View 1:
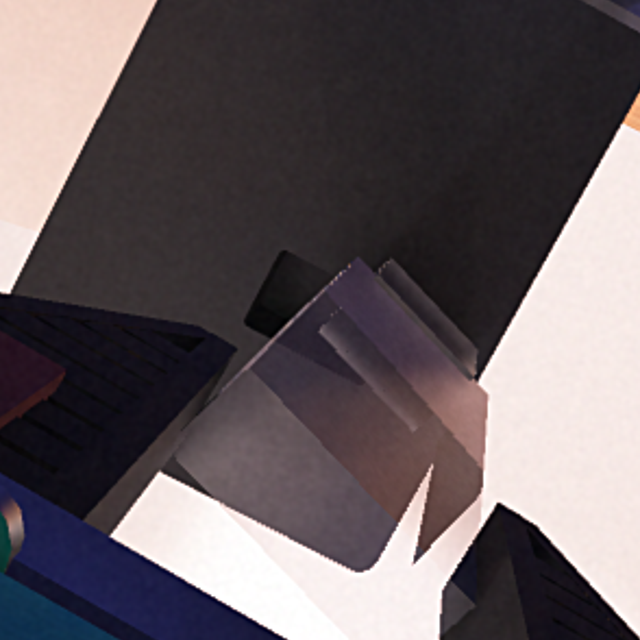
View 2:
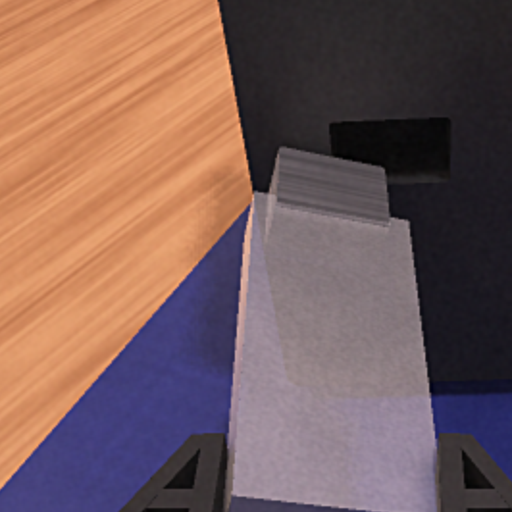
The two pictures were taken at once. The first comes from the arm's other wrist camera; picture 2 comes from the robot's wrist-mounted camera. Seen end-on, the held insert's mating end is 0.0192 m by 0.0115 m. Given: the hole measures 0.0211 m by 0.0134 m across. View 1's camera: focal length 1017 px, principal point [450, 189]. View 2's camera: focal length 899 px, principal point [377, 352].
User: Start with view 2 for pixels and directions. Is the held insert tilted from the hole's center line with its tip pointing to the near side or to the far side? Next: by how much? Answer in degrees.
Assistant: 0°
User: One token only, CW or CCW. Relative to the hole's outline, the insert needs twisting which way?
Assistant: CCW
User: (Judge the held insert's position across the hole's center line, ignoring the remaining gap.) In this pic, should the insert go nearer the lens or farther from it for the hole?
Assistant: Nearer
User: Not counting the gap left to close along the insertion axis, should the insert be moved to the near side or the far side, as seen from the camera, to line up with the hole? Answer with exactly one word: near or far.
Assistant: near
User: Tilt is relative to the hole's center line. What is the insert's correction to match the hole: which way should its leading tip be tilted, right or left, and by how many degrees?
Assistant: Right, 3 degrees
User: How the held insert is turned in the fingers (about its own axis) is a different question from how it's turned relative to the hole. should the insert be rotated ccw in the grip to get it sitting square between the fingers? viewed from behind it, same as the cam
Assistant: yes
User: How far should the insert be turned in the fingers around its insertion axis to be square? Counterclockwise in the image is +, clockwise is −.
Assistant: 15°
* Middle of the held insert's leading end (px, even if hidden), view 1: [407, 327]
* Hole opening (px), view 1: [322, 318]
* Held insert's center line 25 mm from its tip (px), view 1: [389, 369]
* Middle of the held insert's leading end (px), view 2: [325, 182]
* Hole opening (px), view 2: [391, 152]
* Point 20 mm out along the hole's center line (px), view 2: [392, 222]
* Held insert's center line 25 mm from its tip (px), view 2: [327, 272]
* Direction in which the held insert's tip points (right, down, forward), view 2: [-0.05, -0.72, 0.70]
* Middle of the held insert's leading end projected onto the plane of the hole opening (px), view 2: [325, 179]
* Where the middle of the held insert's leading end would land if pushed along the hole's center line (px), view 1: [408, 326]
